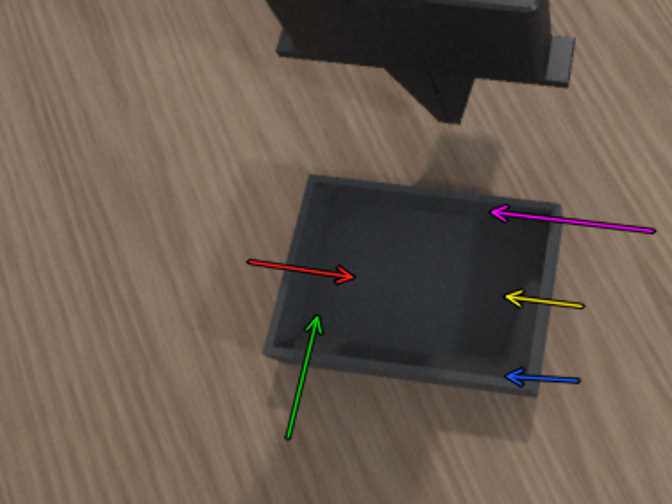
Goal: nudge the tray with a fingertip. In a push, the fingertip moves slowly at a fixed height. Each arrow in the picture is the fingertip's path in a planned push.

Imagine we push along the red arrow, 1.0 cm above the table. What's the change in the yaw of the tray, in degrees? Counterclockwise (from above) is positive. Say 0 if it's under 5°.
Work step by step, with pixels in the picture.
The push goes from [249, 261] to [351, 277].
In the picture, it goes mostly right.
The center of mass is at [423, 286].
The push's line passes through the center of mass.
Pushing right, through the center of mass, slides it with almost no turn.
Answer: 0
